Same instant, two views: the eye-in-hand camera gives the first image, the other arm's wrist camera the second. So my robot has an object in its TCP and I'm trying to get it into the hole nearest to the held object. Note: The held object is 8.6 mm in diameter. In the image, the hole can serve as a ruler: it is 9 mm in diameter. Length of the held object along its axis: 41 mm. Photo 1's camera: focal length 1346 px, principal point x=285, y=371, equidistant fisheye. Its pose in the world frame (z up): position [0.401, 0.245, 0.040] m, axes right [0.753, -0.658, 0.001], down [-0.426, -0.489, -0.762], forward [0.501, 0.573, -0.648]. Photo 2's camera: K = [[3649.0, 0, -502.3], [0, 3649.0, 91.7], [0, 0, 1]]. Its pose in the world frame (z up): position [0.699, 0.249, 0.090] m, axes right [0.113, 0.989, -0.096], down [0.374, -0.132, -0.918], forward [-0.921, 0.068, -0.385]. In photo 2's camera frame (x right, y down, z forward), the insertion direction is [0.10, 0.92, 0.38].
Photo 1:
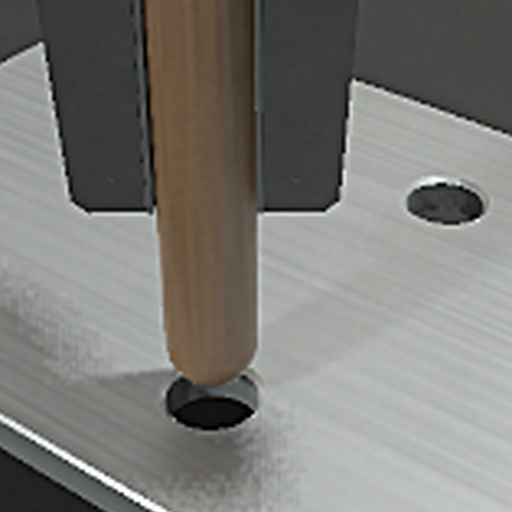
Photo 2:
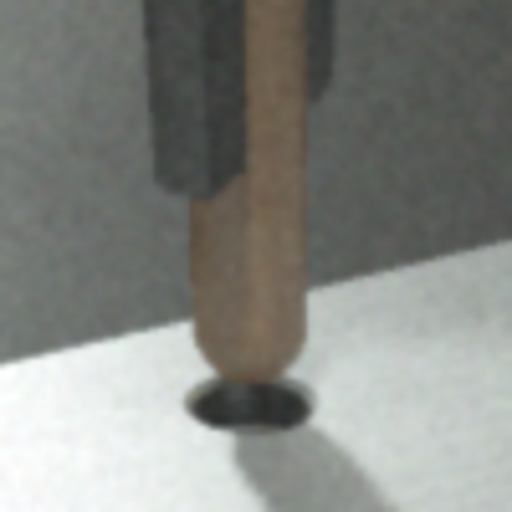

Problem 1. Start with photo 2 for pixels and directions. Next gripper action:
It's lined up and straight, so guide it straight in.
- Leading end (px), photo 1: x=212, y=374
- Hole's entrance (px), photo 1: x=212, y=393
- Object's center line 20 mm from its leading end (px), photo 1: x=205, y=194
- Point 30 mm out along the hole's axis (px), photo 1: x=200, y=115
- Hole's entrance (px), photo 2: x=251, y=402
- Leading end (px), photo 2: x=250, y=377
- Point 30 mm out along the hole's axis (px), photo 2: x=244, y=38
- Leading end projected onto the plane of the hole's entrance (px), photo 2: x=251, y=403
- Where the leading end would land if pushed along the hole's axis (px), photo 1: x=213, y=392
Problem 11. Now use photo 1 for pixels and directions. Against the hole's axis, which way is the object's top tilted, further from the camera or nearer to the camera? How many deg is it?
0°
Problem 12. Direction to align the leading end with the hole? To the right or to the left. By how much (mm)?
0 mm
